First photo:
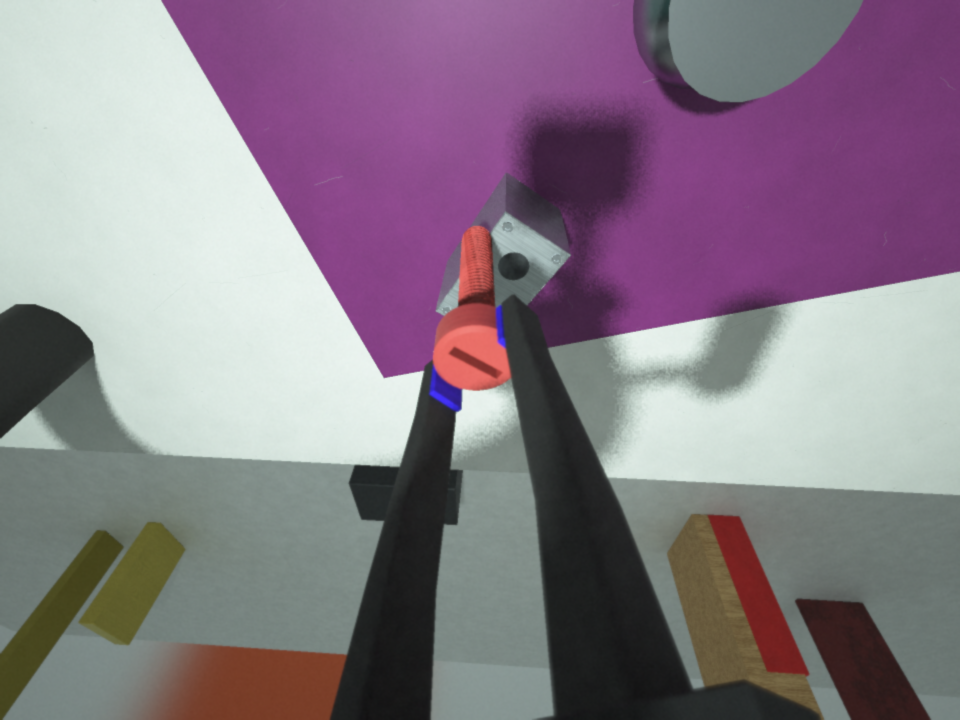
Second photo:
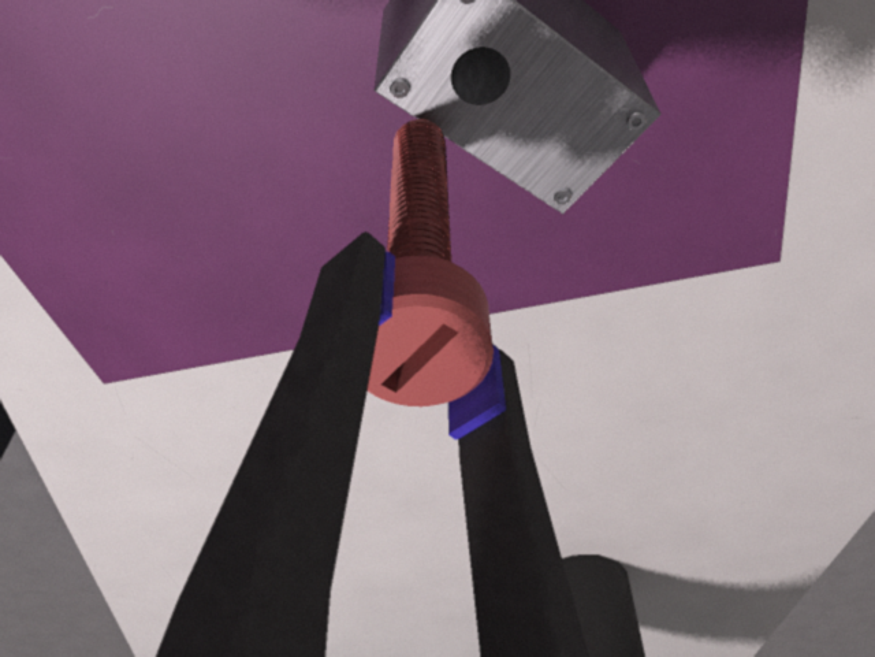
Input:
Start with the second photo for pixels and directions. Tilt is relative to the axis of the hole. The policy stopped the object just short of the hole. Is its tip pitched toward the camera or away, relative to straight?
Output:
Its tip is pitched away from the camera.
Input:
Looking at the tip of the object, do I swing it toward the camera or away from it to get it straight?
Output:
Toward
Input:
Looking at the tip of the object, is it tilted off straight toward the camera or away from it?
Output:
Away
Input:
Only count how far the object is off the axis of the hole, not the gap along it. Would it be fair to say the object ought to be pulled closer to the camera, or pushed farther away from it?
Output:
pulled
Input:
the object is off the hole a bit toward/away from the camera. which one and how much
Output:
away, 18.2 mm
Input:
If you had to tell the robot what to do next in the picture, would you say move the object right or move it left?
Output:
I'd say move it right.
